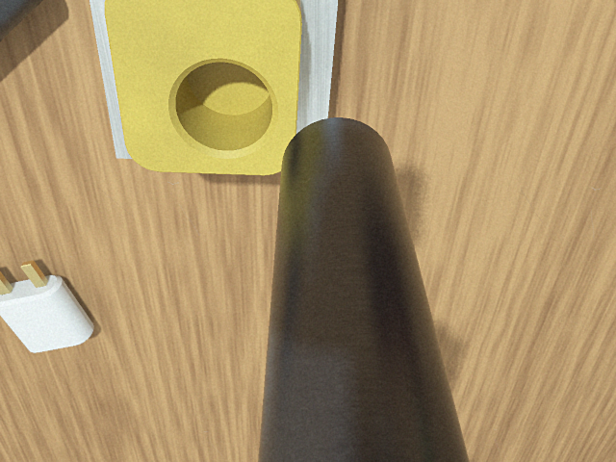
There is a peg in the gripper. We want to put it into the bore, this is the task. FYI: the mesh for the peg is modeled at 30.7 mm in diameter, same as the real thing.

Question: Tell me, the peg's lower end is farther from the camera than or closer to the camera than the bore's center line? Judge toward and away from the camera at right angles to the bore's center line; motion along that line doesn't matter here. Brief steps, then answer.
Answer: Tip at (336, 165), bore at (223, 111)
Gap along the axis ≈ 37.4 mm
Pushed straight in, it lands at (328, 106)
Its miss has a component of 9.5 px closer to the camera
Scale that way ≈ 2.76 px/mm
Offset = 9.5 / 2.76 = 3.4 mm
=> Closer
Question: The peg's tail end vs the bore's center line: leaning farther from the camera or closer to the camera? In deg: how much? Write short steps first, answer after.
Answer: If it were straight, the peg would be seen about 32° from end-on
It's seen about 28° from end-on
Its tail end leans 32 - 28 = 4° closer to the camera, so its tip points farther from the camera
=> 4° closer
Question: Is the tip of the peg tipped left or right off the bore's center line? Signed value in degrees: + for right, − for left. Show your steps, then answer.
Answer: Tip at (336, 165)
50 mm back along its center line: (345, 279)
If it were straight, that would be at (352, 289)
The difference has a component of 7.8 px left
At about 4.7 px/mm, that's 7.8 / 4.7 = 1.7 mm
Its tail end leans asin(1.7 / 50) = 2° that way, so its tip points right
=> 2
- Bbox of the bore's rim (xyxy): [174, 64, 272, 153]
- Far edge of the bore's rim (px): (225, 153)
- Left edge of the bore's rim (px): (174, 109)
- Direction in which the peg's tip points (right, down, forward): [0.00, -0.57, 0.82]
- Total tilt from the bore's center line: 4°
